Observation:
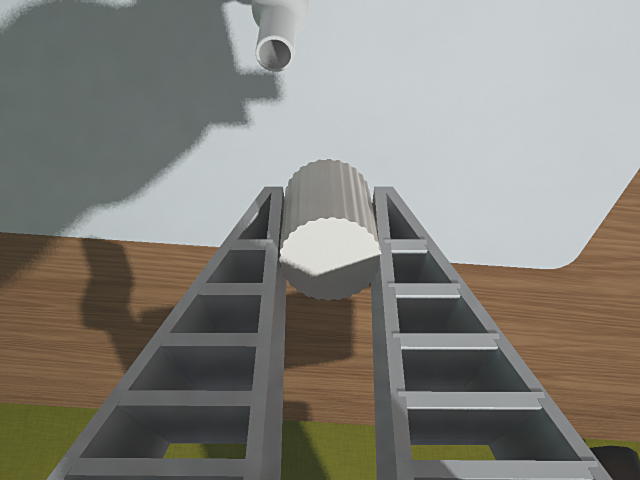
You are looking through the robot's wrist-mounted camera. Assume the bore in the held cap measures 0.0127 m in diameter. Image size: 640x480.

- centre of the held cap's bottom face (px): (327, 197)
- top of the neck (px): (275, 54)
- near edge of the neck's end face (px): (275, 36)
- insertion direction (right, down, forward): [0.00, -0.74, 0.67]
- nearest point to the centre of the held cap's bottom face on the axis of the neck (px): (259, 186)
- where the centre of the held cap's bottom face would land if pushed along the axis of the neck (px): (326, 65)
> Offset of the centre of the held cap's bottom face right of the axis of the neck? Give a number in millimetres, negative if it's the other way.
14.4
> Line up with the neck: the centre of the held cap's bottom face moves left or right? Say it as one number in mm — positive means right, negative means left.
-14.4
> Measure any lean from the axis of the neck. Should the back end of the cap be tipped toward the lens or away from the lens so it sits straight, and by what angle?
Away from the lens, 14°
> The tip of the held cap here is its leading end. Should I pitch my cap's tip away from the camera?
No.
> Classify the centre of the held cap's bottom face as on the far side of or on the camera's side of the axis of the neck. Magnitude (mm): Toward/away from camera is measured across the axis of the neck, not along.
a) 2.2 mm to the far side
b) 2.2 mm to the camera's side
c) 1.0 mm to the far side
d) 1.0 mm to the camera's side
a
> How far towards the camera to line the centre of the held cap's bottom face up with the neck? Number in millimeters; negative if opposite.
2.2
